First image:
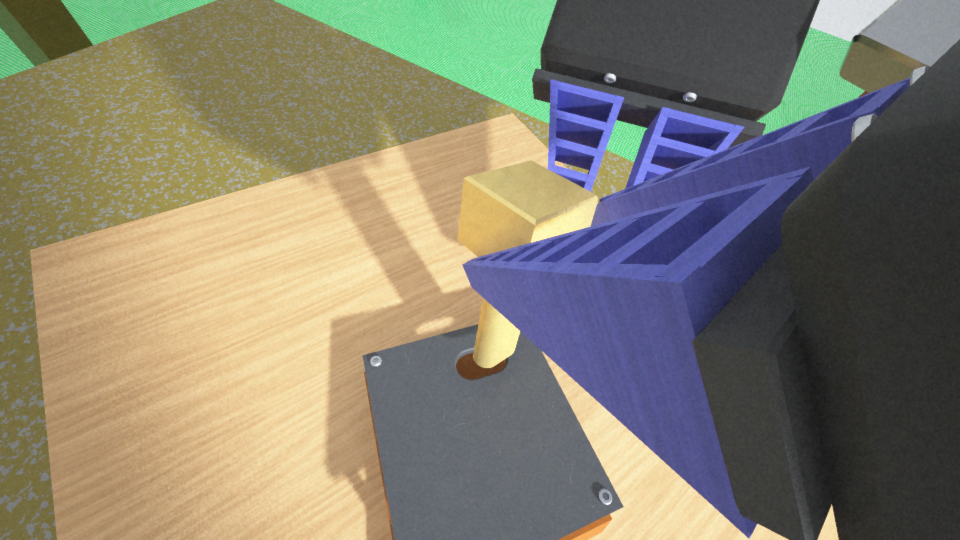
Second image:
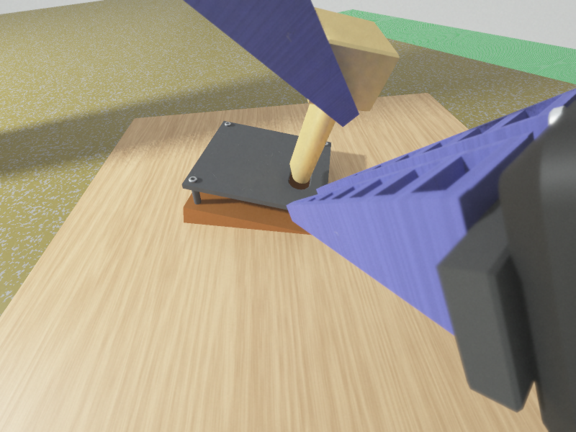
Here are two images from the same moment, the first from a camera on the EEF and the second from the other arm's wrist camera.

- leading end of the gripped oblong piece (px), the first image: (494, 351)
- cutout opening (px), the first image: (481, 361)
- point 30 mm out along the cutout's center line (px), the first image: (487, 327)
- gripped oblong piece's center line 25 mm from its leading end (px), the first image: (502, 315)
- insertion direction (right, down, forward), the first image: [-0.09, 0.67, 0.74]
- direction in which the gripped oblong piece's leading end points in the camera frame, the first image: [-0.12, 0.77, 0.63]
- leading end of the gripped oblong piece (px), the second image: (299, 170)
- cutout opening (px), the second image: (300, 176)
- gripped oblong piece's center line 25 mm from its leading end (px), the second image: (310, 142)
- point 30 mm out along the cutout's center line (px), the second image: (307, 141)
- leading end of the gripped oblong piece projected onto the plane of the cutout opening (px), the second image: (297, 180)
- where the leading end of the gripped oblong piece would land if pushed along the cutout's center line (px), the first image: (492, 360)

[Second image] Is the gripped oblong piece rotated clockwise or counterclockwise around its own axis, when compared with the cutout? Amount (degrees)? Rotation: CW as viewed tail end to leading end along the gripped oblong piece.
19° counterclockwise

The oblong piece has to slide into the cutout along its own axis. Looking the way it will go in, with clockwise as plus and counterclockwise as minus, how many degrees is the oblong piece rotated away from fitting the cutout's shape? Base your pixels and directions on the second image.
-19°

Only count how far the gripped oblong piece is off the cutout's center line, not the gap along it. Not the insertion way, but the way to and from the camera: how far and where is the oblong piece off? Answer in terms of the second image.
5.0 mm too close to the camera

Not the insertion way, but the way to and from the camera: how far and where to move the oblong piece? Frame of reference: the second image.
5.0 mm farther from the camera

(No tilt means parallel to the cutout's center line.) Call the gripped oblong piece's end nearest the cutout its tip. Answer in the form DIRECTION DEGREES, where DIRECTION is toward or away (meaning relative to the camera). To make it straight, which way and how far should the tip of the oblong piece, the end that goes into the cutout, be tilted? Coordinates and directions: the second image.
toward 5

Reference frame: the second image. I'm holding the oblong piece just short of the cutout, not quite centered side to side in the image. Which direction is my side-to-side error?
Leftward.

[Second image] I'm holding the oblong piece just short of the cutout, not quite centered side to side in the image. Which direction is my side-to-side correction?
Rightward.

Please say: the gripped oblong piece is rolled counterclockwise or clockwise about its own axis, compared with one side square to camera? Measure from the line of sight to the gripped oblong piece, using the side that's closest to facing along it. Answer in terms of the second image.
counterclockwise

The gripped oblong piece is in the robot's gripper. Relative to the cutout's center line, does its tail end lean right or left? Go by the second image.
right

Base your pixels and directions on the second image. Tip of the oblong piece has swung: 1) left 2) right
1
